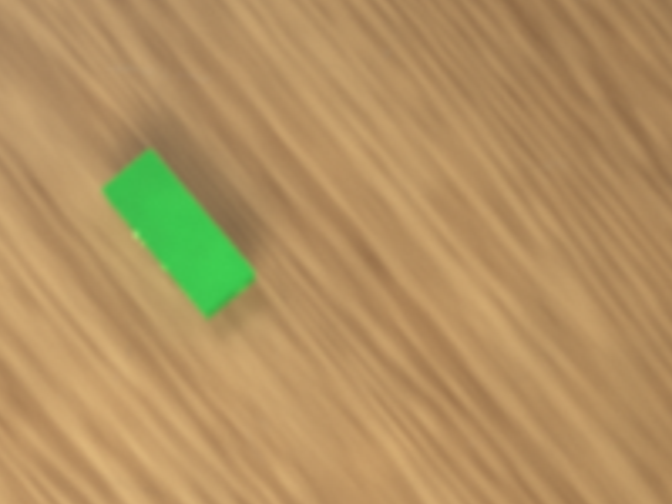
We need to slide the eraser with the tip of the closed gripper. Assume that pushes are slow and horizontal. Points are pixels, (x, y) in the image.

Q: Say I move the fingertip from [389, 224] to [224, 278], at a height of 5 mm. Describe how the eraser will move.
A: It slides, and turns clockwise by about 20° (seen from above).
